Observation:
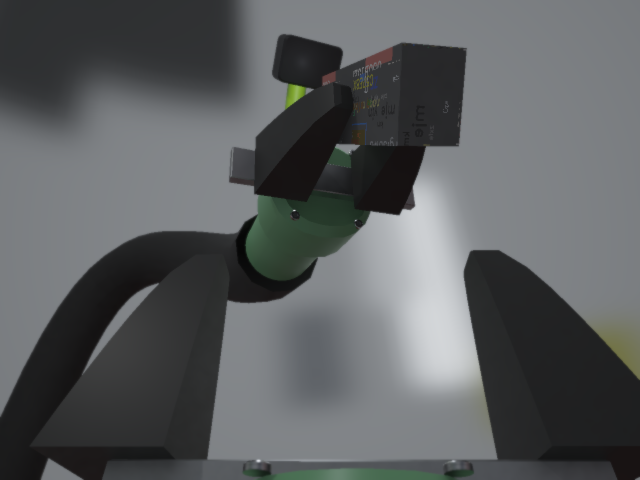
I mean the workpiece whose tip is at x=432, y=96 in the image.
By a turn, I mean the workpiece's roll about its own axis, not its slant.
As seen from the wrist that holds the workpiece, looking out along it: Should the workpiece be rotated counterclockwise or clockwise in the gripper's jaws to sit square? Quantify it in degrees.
Counterclockwise, 10°
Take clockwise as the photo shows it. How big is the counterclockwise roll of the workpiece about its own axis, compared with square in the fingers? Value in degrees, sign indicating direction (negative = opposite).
10
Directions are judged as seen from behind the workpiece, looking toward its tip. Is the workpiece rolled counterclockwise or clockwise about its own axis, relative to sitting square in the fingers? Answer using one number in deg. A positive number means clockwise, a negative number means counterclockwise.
10
